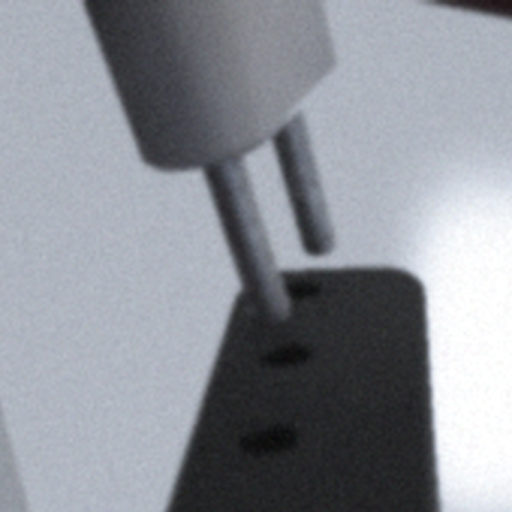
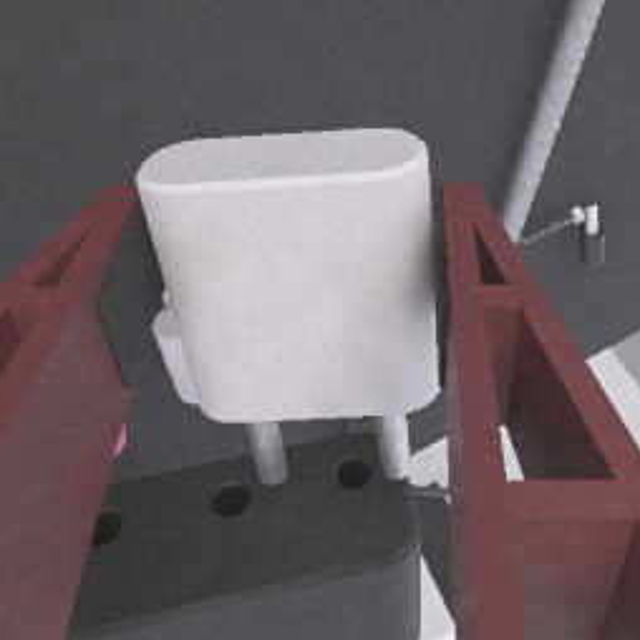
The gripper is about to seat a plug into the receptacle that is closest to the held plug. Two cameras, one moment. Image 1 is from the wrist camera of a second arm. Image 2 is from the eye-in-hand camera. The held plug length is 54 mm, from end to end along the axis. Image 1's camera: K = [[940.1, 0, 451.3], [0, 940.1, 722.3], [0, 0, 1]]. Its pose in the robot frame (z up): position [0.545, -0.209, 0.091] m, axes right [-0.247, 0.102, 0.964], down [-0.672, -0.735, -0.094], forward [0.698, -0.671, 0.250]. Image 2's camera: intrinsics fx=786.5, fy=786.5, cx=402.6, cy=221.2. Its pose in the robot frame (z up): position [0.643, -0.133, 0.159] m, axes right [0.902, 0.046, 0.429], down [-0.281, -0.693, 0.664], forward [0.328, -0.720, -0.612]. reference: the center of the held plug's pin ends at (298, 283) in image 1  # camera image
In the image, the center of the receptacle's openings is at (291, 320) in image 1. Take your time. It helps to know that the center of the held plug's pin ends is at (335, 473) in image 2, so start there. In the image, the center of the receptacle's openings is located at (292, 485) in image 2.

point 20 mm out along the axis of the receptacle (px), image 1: (262, 116)
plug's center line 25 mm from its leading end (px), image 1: (223, 29)
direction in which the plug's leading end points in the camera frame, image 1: [0.18, 0.68, 0.71]
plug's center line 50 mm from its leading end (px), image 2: (286, 187)
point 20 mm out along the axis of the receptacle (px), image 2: (278, 404)
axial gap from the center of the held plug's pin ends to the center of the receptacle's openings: 2 mm
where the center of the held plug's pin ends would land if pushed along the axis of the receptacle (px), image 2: (335, 479)
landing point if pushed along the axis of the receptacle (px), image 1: (300, 298)

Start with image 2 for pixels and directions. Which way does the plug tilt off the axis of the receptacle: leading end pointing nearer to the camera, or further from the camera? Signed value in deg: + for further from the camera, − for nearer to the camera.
-9

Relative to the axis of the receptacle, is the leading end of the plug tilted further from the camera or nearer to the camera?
nearer

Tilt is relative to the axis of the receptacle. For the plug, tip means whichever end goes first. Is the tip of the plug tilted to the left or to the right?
The tip is tilted to the right.

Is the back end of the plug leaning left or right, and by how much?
Left, 2°

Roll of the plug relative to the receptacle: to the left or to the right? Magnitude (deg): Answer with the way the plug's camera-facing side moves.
left, 14°

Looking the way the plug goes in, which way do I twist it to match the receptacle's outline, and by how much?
Counterclockwise, 14°

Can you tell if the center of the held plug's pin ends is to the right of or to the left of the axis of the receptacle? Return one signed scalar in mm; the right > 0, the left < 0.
7

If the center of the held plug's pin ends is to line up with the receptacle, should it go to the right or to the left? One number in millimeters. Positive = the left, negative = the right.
7

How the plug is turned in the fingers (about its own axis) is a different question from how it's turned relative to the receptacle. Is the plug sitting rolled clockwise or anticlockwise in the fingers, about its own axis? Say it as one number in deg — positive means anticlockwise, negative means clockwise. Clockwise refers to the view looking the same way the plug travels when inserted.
0

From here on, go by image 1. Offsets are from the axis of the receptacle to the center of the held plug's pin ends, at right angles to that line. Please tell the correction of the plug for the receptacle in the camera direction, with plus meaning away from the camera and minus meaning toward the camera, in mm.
-7 mm

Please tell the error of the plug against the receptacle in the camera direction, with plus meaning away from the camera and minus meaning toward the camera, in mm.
+7 mm
